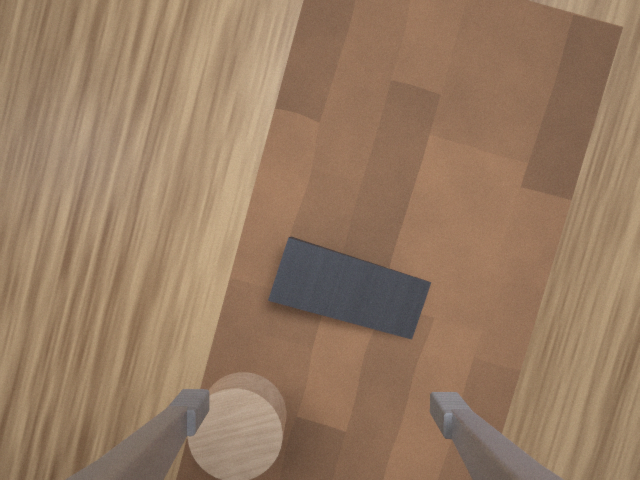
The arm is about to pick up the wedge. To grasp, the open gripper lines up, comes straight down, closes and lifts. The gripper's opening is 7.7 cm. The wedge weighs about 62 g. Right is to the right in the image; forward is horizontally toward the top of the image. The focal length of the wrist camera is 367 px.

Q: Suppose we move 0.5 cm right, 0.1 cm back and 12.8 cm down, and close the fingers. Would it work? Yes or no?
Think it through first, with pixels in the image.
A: Open fingertips: (272, 315) and (382, 316)
Their height above the table: 1.4 cm
Way in: clear.
The fingers overlap it by 0.4 cm from their tips.
They meet a corner or a slope.
That's too steep for friction to hold.
Answer: No
